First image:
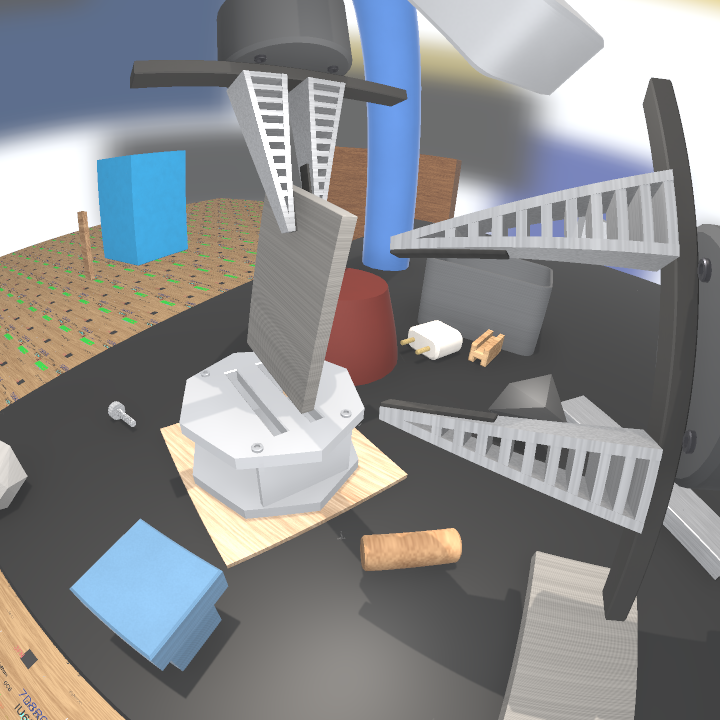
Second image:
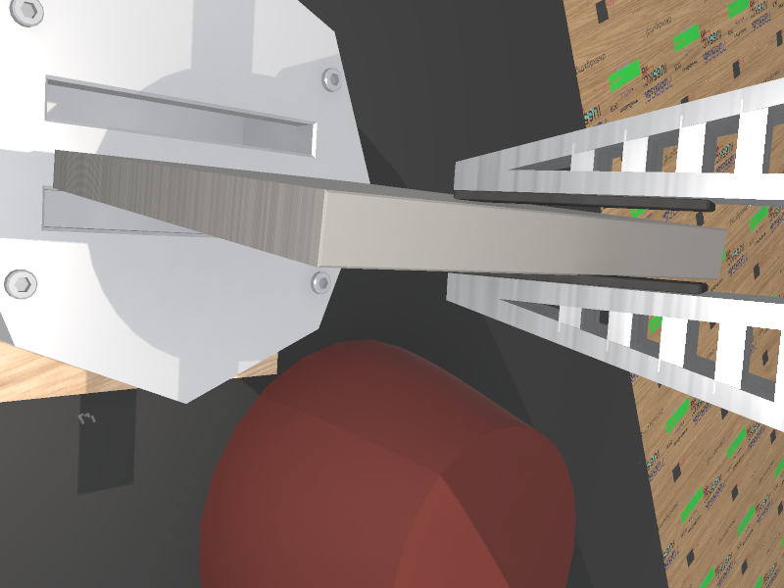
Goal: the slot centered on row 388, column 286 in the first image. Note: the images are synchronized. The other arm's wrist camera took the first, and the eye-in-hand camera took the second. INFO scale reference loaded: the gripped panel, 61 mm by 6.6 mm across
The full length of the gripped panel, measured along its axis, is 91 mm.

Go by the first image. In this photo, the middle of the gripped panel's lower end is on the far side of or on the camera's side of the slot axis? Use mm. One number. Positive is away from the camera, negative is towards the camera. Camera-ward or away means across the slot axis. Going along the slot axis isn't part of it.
-5.3
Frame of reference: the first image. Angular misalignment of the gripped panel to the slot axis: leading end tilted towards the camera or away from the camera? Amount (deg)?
Away, 5 degrees
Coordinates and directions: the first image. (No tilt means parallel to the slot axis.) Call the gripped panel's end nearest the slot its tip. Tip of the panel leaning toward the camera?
No
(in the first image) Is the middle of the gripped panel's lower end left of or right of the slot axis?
Left
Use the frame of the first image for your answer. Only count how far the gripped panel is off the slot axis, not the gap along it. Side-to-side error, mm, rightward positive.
-4.8 mm
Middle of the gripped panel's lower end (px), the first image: (276, 373)
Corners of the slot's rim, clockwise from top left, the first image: (256, 363), (267, 361), (323, 416), (311, 421)
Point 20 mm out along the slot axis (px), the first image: (285, 355)
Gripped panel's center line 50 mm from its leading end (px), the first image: (290, 283)
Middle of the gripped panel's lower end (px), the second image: (218, 184)
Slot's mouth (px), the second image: (194, 217)
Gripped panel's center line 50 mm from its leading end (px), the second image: (358, 208)
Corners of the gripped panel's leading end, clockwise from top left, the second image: (54, 149), (349, 181), (346, 211), (52, 188)
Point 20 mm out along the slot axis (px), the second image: (249, 220)
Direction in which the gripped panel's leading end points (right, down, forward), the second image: [-0.59, -0.18, 0.79]
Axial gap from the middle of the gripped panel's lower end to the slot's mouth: 12.5 mm
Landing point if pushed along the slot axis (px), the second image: (185, 184)
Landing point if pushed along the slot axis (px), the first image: (277, 393)
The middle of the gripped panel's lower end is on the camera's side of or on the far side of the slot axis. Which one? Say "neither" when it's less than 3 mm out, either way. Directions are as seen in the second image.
neither
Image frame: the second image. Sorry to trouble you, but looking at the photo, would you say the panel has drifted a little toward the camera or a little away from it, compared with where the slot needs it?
toward
